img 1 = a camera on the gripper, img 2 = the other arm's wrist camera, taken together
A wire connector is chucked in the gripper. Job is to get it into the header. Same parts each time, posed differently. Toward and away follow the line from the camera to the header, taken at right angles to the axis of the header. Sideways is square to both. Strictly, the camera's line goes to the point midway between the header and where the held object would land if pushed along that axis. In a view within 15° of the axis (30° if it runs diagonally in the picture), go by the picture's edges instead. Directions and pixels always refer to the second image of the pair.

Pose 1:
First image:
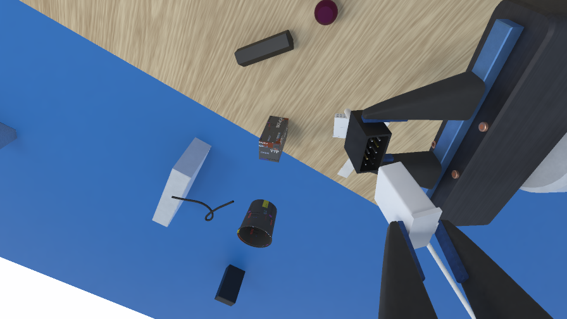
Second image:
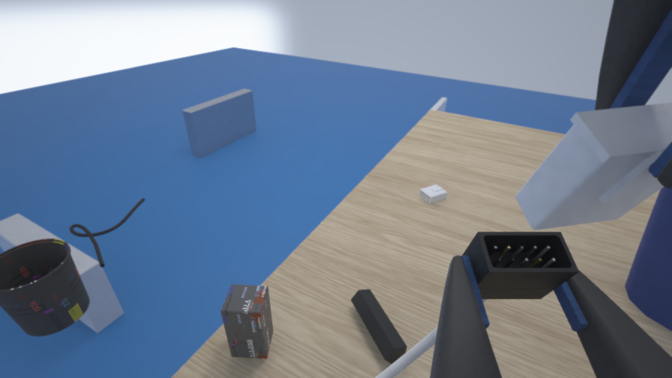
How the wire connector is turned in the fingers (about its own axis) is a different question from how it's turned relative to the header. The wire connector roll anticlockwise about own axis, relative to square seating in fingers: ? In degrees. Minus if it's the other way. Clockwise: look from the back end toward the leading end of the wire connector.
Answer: 8.3
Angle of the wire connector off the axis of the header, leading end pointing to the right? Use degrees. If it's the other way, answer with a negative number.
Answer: -2.5
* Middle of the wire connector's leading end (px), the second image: (565, 207)
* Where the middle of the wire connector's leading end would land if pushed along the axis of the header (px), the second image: (528, 244)
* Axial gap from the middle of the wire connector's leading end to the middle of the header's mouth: 20.9 mm

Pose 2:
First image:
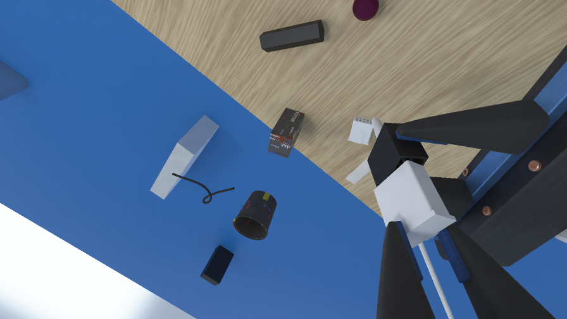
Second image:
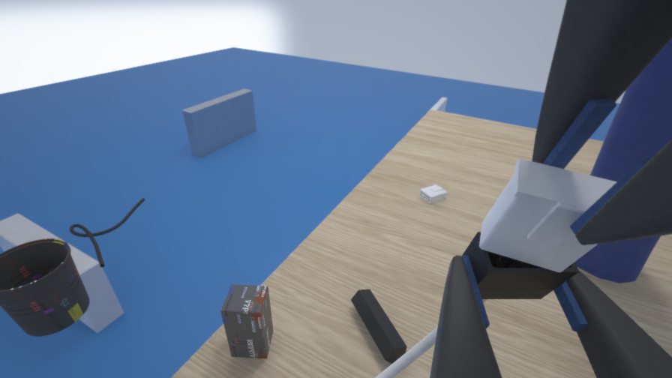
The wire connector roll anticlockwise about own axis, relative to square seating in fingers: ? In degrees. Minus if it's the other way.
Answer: -25.7
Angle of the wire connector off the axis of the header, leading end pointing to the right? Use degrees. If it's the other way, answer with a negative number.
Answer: 0.0
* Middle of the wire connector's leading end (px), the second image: (519, 245)
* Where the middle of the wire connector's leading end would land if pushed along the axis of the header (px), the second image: (519, 246)
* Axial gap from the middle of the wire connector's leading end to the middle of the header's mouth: 0.2 mm

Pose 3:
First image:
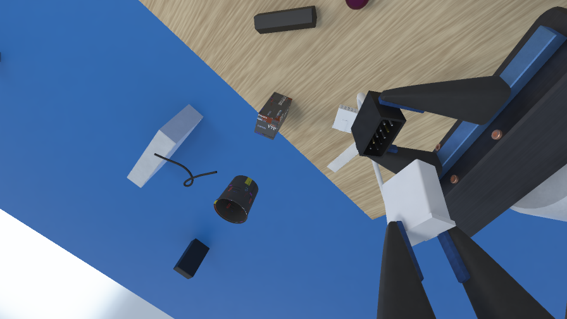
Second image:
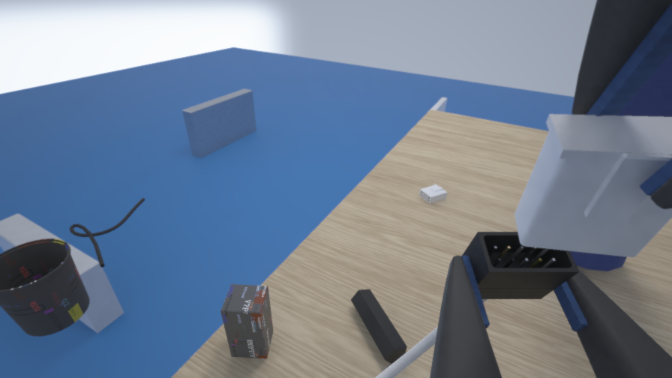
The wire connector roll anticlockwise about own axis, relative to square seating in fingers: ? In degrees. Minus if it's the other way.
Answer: -22.4
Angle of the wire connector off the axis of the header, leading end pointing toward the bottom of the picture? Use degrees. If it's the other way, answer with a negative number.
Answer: 9.8
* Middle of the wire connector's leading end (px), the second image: (570, 233)
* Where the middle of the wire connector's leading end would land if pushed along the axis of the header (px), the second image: (527, 272)
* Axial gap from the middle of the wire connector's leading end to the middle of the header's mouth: 22.9 mm
